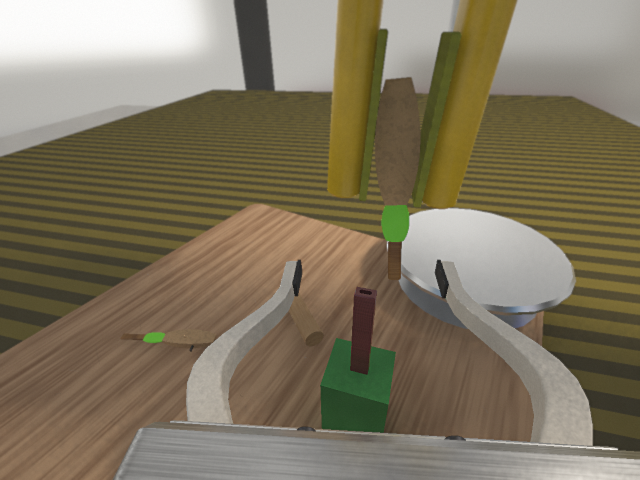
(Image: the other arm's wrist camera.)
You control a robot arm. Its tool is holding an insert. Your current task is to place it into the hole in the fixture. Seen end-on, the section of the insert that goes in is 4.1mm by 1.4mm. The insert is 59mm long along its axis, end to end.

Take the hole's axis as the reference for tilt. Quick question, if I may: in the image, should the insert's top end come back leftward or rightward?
It should come back 5° rightward.
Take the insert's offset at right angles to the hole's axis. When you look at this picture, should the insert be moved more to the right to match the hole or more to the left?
left
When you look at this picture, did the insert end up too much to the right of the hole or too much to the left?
right
